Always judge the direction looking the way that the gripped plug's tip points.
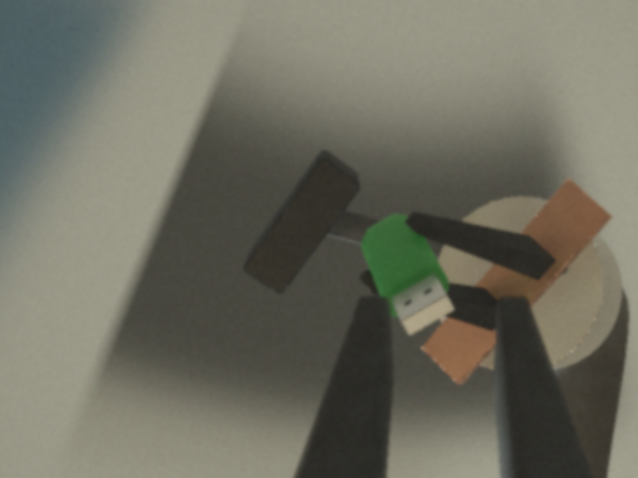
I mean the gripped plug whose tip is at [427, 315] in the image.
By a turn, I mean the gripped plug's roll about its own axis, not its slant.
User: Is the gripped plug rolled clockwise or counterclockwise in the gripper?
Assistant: Counterclockwise
